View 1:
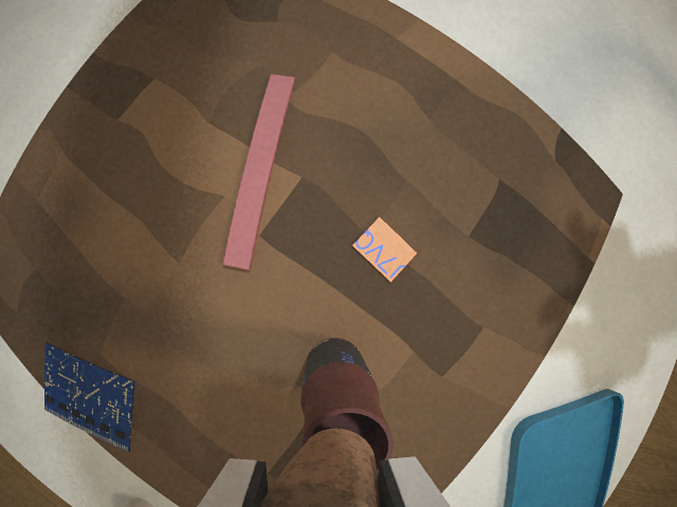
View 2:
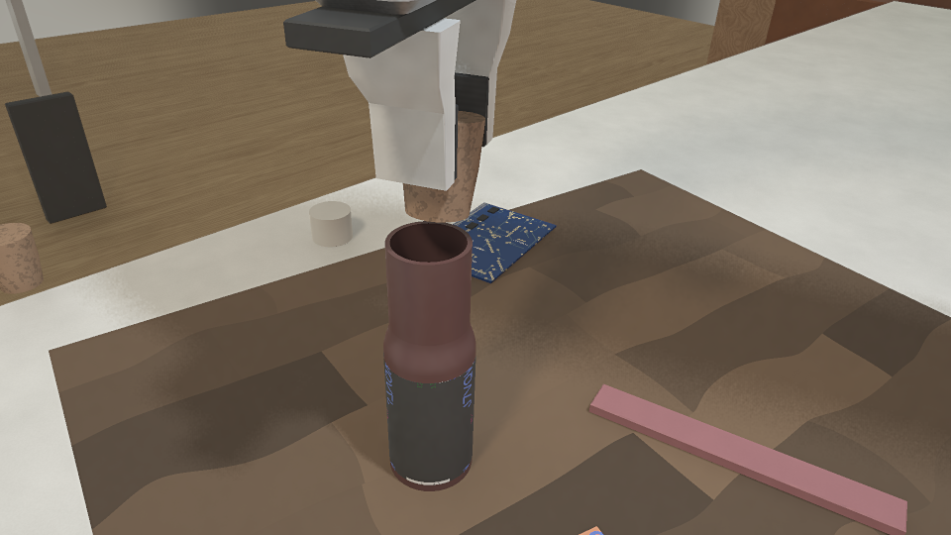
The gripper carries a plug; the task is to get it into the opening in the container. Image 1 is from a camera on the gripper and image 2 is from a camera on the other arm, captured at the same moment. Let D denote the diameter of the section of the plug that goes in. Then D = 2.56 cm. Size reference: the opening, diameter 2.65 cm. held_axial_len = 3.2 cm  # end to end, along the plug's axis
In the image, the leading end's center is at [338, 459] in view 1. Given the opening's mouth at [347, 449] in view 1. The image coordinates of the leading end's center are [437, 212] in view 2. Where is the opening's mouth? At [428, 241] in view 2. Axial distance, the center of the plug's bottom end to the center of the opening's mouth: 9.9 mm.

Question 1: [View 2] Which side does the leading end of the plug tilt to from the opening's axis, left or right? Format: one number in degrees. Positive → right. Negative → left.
-4

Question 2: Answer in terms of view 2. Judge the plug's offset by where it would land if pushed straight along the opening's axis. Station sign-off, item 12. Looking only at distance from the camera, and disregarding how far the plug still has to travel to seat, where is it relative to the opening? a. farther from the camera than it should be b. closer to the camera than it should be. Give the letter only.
a

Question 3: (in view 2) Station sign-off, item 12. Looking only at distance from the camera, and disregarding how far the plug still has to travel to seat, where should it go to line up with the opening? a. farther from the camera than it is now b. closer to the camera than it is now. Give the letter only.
b

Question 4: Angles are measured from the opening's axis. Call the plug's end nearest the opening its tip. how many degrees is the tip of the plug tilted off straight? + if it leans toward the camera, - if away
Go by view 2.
+10°

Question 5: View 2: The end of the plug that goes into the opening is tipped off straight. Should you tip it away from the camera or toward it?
away

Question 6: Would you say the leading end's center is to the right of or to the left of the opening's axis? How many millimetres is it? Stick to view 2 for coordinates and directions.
right, 3.0 mm

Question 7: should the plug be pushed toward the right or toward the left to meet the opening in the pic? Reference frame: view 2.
toward the left
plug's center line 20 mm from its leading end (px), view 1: [326, 499]
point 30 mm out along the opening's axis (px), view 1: [356, 503]
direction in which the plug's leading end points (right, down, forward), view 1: [0.16, 0.01, 0.99]
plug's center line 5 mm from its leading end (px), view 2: [438, 197]
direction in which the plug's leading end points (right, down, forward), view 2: [-0.08, 0.92, 0.38]
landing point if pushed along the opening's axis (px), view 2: [437, 237]
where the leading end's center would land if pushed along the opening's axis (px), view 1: [336, 444]
